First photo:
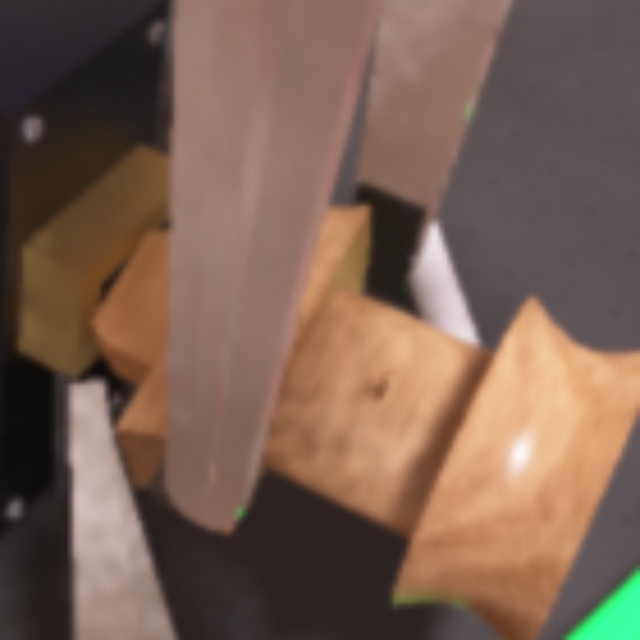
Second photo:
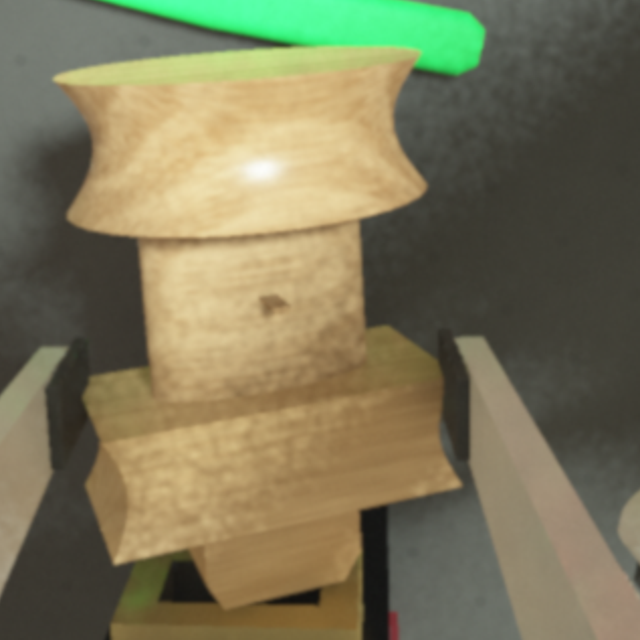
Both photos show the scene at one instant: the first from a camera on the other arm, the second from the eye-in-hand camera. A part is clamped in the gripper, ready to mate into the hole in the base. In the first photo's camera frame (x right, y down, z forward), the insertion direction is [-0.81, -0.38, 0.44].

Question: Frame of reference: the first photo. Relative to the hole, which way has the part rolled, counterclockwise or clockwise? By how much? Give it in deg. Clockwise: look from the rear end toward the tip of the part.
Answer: Counterclockwise, 23°
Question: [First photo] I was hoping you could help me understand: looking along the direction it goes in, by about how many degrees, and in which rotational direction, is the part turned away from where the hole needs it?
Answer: 23° counterclockwise
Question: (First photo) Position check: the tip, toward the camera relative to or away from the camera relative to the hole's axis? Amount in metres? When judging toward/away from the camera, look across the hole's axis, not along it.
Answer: Toward, 0.0040 m
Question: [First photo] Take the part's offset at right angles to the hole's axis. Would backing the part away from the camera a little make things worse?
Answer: No
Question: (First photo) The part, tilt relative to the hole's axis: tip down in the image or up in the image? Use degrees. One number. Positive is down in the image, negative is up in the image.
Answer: 1
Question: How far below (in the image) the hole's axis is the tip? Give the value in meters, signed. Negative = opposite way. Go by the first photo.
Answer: 0.0041
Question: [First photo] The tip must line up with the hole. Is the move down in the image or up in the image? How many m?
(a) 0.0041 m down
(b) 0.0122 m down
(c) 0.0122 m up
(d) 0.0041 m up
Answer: d
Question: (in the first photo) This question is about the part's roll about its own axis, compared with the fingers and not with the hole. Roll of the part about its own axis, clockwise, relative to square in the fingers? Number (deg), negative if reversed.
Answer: -19
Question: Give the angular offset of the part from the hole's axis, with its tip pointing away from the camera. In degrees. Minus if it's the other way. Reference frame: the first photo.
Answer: -1
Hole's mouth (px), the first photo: [137, 272]
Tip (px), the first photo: [123, 289]
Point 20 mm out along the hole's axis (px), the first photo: [227, 316]
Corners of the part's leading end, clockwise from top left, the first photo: [148, 232], [153, 258], [98, 346], [90, 322]
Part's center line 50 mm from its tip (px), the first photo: [369, 404]
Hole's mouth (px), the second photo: [242, 582]
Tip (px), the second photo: [276, 579]
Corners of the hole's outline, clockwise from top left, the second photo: [171, 559], [324, 562], [320, 606], [156, 602]
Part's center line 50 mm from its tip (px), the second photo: [256, 300]
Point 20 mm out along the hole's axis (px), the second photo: [238, 474]
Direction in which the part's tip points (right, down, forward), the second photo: [0.06, 0.98, 0.19]
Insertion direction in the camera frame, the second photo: [0.03, 0.98, 0.19]
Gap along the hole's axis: 0.0005 m
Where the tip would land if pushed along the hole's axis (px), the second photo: [276, 582]
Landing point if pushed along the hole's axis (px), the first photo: [121, 288]
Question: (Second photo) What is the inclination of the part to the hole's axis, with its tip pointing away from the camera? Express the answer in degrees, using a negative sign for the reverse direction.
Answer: 0
